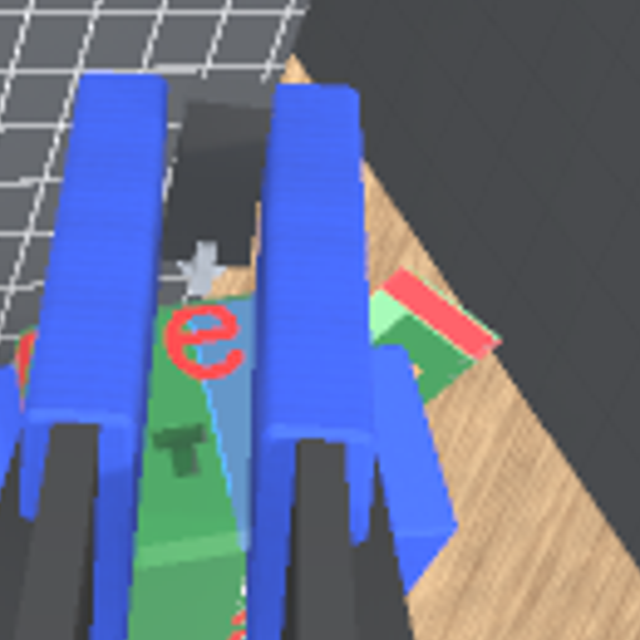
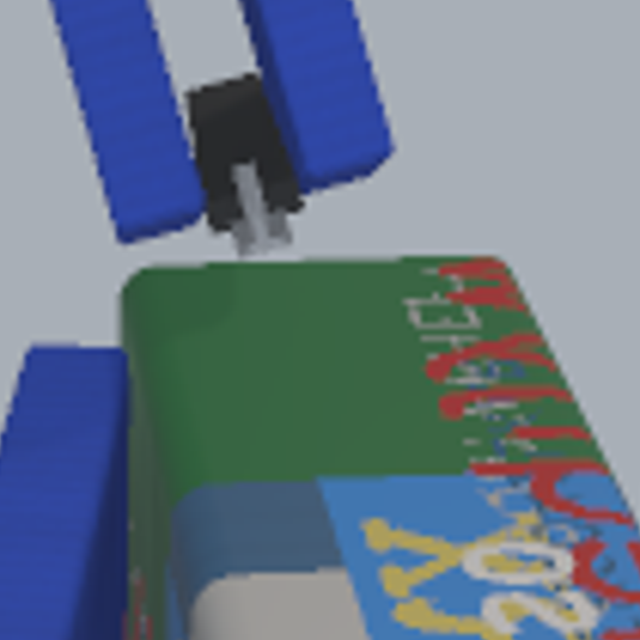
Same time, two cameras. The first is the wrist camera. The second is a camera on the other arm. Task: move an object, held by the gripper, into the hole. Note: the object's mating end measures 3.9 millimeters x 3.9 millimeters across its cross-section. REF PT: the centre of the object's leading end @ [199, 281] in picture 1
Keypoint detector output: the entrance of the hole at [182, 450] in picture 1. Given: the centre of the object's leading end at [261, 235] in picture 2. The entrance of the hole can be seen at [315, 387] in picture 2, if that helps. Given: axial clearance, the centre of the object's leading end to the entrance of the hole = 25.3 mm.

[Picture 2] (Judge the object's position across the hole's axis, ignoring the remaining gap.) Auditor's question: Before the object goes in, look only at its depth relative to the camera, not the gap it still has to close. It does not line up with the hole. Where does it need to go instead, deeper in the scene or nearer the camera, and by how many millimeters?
Nearer the camera, 1.7 mm

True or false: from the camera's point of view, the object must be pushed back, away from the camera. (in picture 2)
False

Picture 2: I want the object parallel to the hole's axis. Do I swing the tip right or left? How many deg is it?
2 degrees right

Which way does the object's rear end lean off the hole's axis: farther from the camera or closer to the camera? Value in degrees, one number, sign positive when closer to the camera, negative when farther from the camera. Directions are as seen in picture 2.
-1

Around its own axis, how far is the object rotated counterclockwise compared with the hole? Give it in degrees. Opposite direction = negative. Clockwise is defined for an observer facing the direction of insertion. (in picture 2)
-16
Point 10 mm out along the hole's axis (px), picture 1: [188, 395]
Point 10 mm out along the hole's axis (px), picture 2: [290, 314]
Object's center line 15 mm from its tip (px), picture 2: [238, 148]
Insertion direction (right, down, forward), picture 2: [0.13, 0.42, -0.90]
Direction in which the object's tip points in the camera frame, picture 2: [0.10, 0.42, -0.90]
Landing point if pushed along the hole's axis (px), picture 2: [321, 411]
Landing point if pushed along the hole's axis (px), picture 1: [183, 432]

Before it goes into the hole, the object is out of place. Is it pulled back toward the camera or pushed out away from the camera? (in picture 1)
Pushed out

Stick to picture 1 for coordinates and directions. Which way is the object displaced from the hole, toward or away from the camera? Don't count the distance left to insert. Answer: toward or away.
away
